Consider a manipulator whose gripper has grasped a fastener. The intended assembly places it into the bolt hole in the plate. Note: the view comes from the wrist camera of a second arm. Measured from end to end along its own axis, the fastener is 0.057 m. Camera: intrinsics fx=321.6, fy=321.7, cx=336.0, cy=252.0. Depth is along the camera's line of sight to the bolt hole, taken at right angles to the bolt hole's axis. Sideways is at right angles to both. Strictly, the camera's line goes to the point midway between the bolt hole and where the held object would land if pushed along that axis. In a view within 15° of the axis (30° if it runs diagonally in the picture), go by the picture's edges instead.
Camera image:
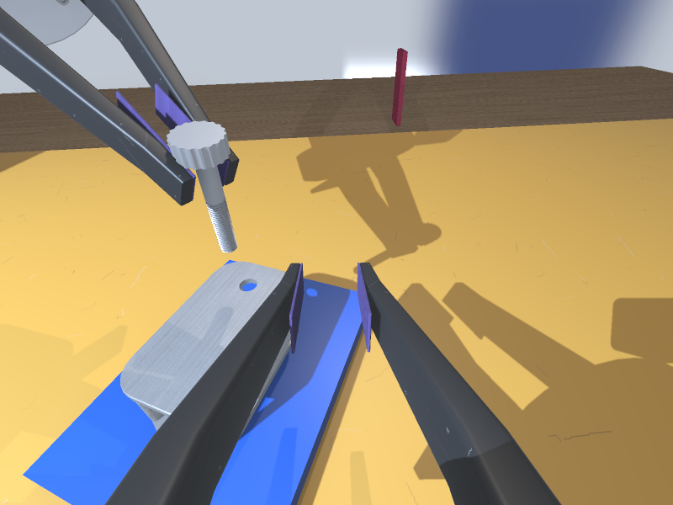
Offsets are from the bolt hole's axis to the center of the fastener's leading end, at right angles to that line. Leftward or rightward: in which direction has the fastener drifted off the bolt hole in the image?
Leftward

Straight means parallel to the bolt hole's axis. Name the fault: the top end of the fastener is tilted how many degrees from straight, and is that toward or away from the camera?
11 degrees toward the camera
